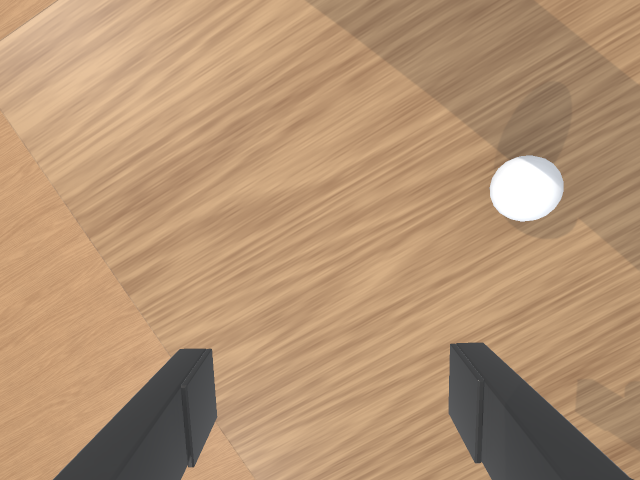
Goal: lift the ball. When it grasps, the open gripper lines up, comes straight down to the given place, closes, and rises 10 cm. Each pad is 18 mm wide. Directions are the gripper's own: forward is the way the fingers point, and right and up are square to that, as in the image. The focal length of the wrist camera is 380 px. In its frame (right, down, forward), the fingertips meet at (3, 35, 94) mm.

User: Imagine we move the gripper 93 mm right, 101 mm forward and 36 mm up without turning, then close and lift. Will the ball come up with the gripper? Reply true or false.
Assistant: true

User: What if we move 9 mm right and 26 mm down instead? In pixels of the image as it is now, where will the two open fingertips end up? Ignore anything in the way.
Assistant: (255, 475) and (480, 472)

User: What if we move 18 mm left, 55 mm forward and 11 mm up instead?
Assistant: (208, 283) and (357, 279)

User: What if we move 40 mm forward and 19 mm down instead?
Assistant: (250, 374) and (411, 371)

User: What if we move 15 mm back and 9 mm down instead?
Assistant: (197, 458) and (471, 454)

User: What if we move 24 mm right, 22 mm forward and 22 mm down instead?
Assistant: (316, 410) and (502, 406)

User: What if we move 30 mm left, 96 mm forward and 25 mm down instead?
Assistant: (215, 330) and (328, 328)

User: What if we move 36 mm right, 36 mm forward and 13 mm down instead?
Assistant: (349, 362) and (518, 358)

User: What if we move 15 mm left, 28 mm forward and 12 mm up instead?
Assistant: (190, 303) and (373, 299)
